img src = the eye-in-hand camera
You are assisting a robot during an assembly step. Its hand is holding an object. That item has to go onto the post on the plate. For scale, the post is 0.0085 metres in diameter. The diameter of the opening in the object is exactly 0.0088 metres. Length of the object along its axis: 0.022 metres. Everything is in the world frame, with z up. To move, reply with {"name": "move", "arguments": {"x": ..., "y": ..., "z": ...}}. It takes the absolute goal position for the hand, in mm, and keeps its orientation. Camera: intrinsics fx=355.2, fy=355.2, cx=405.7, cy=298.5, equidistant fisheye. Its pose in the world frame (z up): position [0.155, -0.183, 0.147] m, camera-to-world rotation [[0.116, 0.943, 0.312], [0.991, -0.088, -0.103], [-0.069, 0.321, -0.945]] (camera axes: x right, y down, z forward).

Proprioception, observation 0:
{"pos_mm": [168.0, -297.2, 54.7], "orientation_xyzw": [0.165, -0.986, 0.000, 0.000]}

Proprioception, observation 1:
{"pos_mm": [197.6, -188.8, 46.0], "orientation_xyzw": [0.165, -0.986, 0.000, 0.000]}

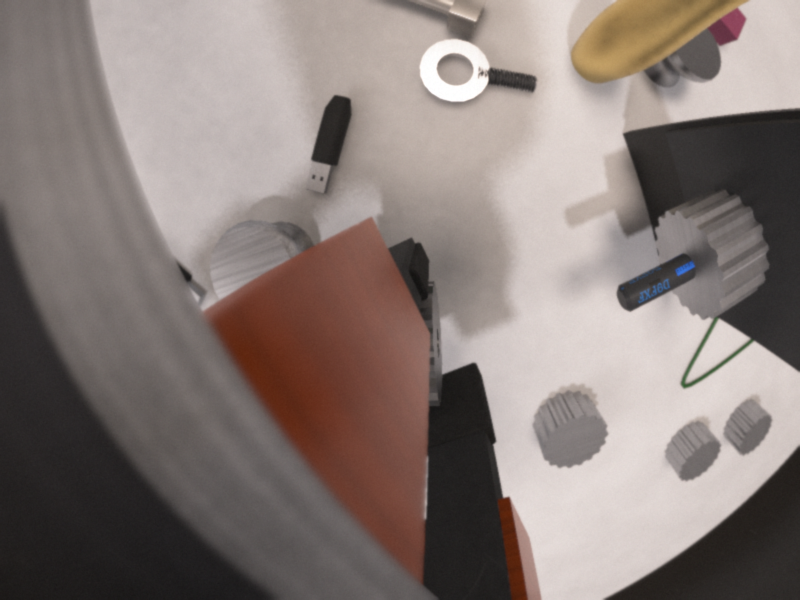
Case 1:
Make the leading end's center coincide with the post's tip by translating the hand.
{"name": "move", "arguments": {"x": 188.3, "y": -134.4, "z": 49.7}}
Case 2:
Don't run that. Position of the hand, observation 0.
[168.0, -297.2, 54.7]
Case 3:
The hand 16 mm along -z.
{"name": "move", "arguments": {"x": 197.6, "y": -188.8, "z": 30.0}}
